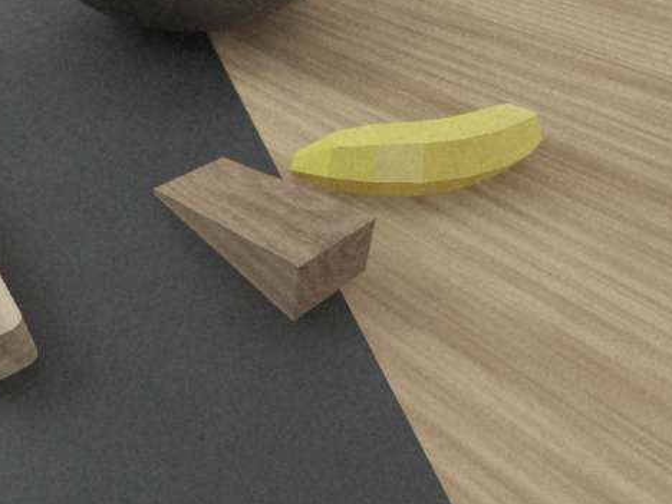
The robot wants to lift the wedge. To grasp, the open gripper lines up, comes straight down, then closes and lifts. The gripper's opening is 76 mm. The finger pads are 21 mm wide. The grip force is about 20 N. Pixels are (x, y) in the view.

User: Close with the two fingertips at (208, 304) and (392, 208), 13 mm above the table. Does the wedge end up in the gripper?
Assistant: Yes.
